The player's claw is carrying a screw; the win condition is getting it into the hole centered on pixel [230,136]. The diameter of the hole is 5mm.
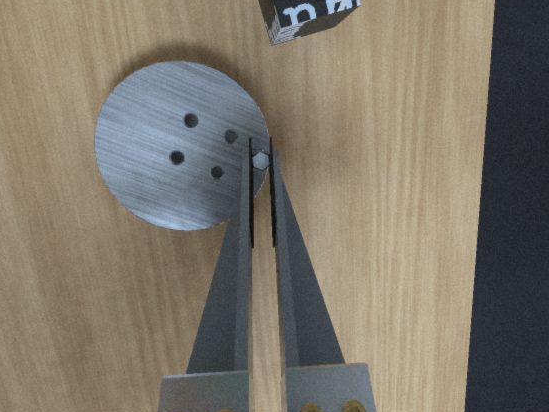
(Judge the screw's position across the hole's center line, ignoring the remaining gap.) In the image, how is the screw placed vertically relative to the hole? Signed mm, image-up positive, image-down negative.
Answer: -6.1 mm
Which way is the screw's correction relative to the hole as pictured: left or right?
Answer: Left
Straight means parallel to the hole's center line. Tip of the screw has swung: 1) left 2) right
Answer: 2
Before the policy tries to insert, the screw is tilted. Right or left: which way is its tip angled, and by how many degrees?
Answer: Right, 4 degrees
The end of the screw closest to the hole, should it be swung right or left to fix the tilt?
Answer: It should be swung left.
